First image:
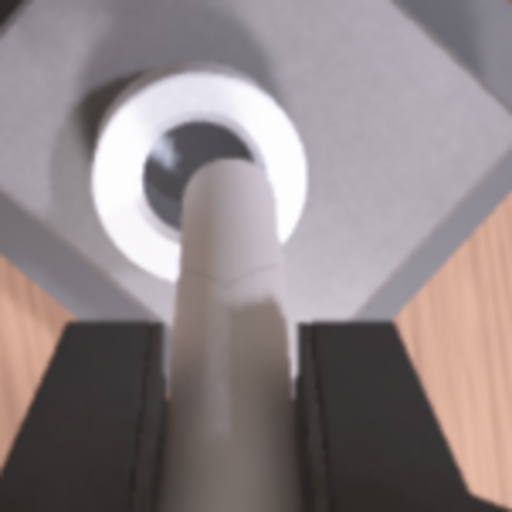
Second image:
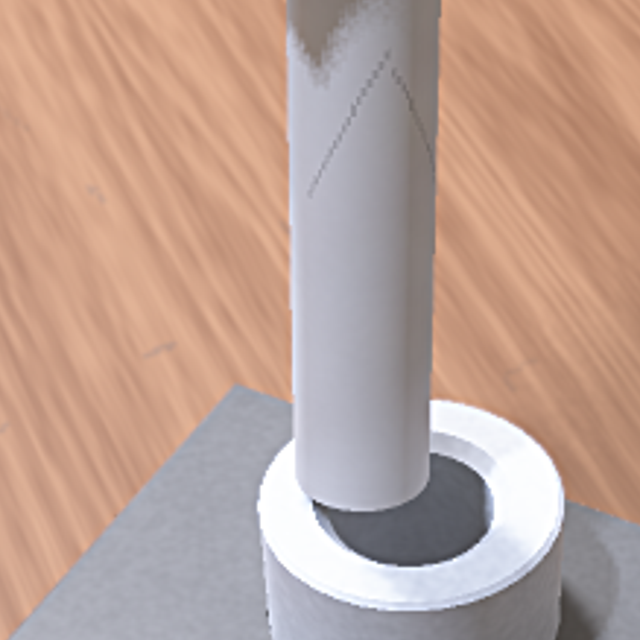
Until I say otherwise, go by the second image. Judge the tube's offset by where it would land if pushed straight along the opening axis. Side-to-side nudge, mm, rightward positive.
3.3 mm

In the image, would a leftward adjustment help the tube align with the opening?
No

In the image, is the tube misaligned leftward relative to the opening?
Yes

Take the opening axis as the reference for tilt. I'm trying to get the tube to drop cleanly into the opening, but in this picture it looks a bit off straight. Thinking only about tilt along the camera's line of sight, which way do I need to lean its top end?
Toward the camera

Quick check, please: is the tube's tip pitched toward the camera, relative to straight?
Yes

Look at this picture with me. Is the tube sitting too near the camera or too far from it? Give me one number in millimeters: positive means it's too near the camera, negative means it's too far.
-1.5 mm

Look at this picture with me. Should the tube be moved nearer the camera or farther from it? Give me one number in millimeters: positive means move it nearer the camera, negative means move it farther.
+1.5 mm

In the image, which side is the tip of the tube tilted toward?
Left

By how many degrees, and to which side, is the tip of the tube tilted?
2° to the left
